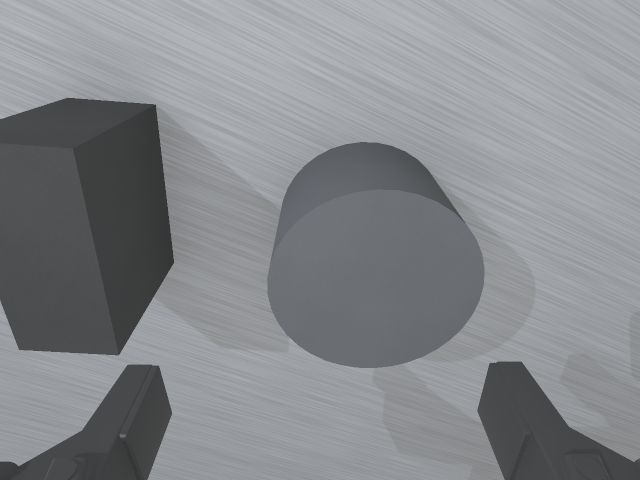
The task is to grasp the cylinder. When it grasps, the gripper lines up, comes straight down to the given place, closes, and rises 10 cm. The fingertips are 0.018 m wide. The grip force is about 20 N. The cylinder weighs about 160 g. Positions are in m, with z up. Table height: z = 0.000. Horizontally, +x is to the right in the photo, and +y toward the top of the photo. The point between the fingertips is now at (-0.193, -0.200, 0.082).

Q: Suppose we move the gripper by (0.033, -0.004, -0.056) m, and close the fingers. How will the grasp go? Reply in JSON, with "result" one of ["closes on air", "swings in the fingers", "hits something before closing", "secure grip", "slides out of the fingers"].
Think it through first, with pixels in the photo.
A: Open fingertips: (304, 278) and (516, 276)
Their height above the table: 0.026 m
Way in: a finger hits the cylinder at (301, 336).
Answer: {"result": "hits something before closing"}
